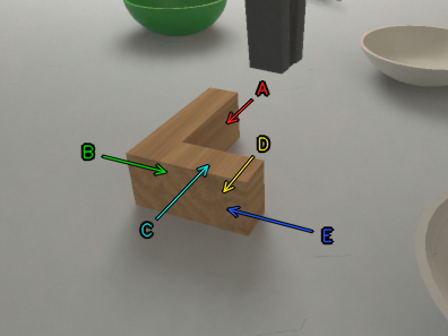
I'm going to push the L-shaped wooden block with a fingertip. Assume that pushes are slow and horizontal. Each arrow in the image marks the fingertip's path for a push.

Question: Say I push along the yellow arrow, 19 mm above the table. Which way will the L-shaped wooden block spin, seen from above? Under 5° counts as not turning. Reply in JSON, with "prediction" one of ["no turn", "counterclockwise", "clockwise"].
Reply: {"prediction": "clockwise"}
